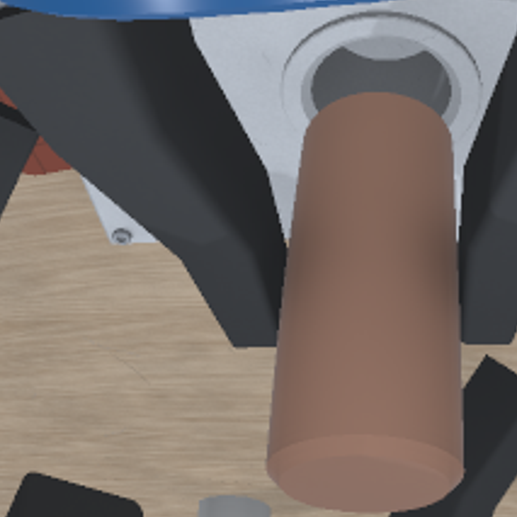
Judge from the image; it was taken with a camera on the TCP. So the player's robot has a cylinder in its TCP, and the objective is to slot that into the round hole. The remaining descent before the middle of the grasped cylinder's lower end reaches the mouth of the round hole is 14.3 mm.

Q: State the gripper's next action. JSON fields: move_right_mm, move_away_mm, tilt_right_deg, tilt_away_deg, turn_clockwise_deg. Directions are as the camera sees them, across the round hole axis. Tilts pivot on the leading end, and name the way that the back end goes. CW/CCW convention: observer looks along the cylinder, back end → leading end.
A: {"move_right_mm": 0.0, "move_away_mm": 0.1, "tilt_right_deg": 0, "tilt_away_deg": 0, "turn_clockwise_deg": 0}
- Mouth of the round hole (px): (380, 98)
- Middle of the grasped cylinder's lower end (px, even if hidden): (378, 141)
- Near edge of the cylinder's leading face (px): (380, 93)
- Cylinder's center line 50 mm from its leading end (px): (368, 358)
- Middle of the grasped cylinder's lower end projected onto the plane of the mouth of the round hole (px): (380, 97)
